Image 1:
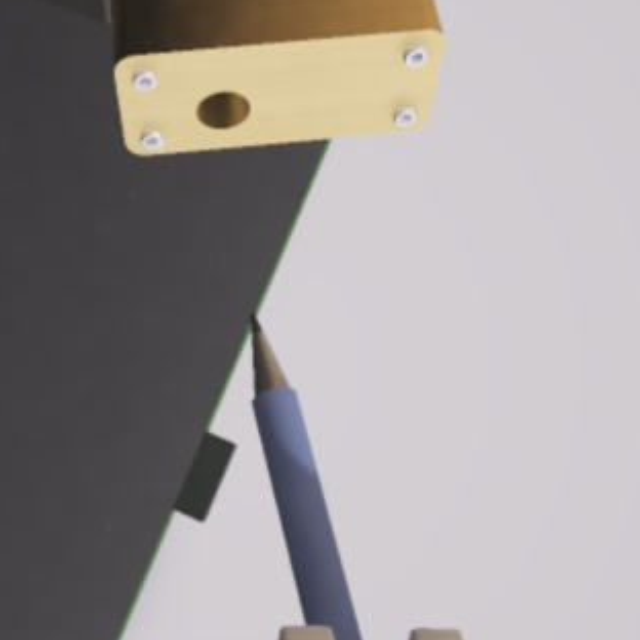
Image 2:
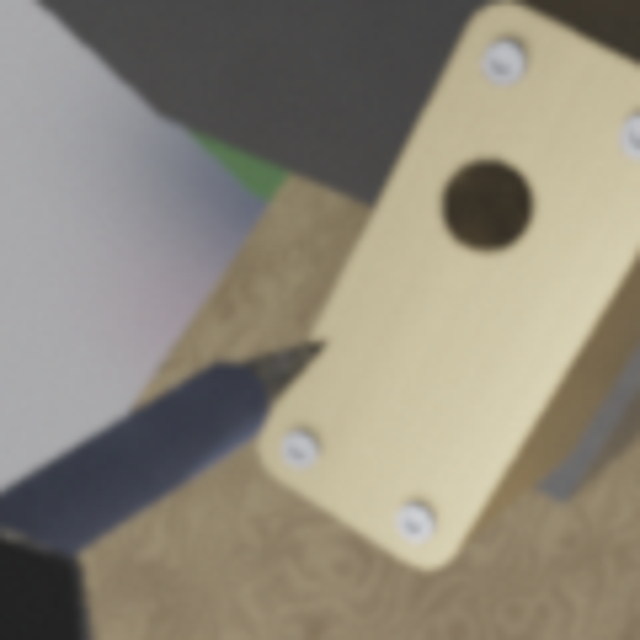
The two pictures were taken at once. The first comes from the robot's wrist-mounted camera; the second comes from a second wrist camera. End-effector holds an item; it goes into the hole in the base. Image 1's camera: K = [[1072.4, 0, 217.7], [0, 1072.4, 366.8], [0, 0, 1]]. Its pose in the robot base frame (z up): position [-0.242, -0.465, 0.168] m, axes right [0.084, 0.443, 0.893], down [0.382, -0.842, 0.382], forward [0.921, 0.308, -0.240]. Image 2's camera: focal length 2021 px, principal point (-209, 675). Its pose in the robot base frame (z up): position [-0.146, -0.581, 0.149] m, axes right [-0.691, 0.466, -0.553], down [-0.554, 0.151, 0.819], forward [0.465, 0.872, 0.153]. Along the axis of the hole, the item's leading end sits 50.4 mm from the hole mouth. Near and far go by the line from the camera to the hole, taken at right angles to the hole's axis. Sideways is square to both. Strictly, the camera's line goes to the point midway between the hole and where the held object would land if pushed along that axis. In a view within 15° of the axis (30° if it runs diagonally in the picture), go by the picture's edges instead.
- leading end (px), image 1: (252, 314)
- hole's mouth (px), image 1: (223, 110)
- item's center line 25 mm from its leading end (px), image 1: (286, 446)
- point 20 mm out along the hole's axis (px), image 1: (233, 190)
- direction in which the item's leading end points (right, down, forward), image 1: [-0.20, -0.87, 0.44]
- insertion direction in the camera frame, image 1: [-0.09, -0.87, 0.48]
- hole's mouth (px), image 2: (486, 206)
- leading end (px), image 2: (325, 342)
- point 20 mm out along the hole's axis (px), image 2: (415, 245)
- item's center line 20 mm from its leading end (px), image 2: (208, 415)
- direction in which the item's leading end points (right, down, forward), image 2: [0.67, -0.42, 0.61]
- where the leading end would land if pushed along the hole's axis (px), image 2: (519, 228)
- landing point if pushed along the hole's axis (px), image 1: (224, 94)

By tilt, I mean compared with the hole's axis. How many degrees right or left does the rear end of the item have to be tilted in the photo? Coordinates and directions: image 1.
6° left.

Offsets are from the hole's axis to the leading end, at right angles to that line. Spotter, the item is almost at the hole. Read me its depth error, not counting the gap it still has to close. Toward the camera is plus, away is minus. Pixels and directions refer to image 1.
+4 mm

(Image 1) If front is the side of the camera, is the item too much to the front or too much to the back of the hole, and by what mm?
Too much to the front, 4 mm.

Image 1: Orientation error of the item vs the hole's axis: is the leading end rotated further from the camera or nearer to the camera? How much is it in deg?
nearer, 3°

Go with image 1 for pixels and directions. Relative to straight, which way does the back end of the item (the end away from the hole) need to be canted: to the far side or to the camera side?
Camera side

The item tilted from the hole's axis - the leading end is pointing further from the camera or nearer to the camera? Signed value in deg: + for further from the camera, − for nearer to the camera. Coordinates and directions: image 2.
-7

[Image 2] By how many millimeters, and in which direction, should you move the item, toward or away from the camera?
2 mm away from the camera

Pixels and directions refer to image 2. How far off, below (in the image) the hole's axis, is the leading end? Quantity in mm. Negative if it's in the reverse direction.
4
